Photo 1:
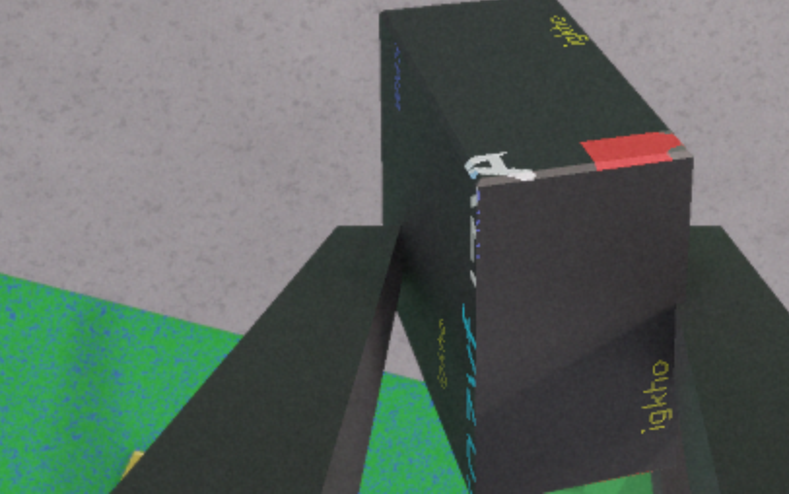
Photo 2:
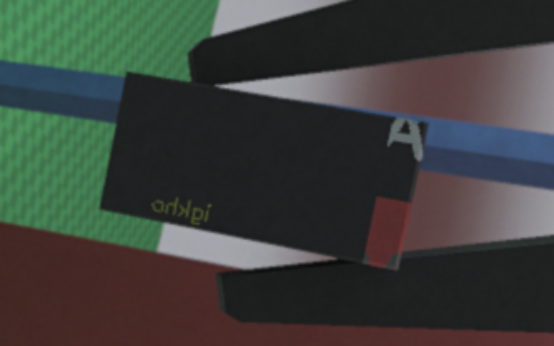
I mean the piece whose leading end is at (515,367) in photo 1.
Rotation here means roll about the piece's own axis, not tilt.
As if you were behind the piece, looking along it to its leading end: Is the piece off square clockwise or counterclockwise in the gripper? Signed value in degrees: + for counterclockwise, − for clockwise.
18
